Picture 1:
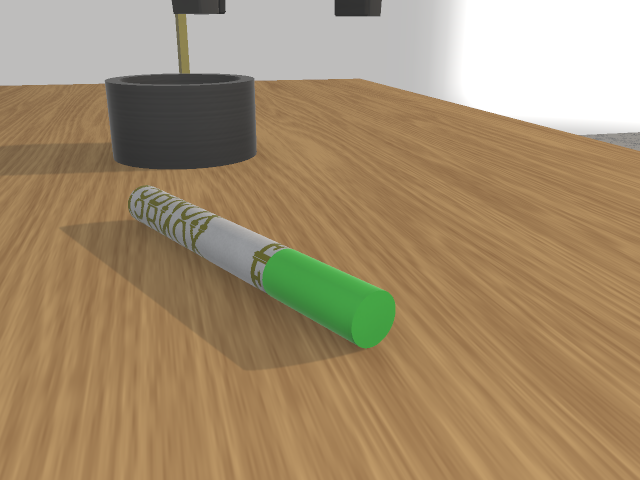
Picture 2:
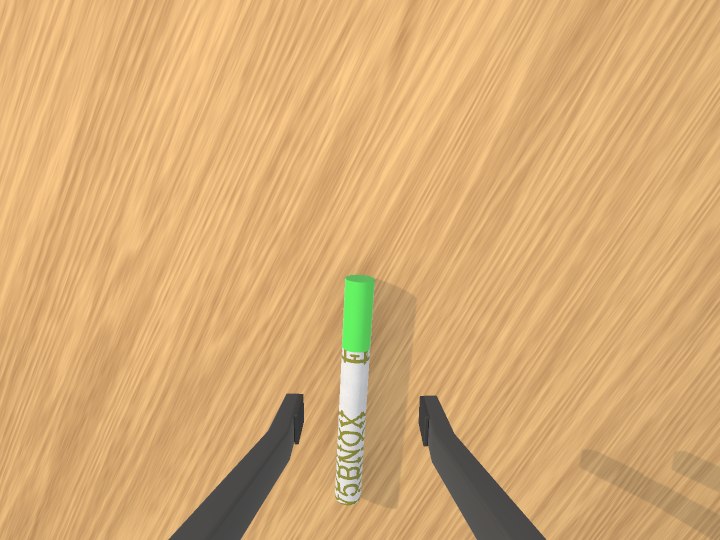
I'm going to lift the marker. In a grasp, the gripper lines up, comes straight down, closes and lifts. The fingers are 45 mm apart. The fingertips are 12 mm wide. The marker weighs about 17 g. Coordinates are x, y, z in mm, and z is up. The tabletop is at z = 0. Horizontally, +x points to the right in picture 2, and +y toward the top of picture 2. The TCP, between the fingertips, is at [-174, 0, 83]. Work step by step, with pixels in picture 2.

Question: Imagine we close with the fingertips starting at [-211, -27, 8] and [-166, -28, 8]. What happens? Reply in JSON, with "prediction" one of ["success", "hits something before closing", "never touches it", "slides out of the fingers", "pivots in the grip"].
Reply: Open fingertips: [299, 377] and [377, 379]
Their height above the table: 8 mm
Way in: clear.
The fingers overlap it by 9 mm from their tips.
Width at the pads: 15 mm
Once gripped, the pads press on it head-on.
Weight: about 17 g
Center of mass: [353, 393], 9 mm horizontally from the middle of where it's gripped
The pads can hold that.
Answer: {"prediction": "success"}
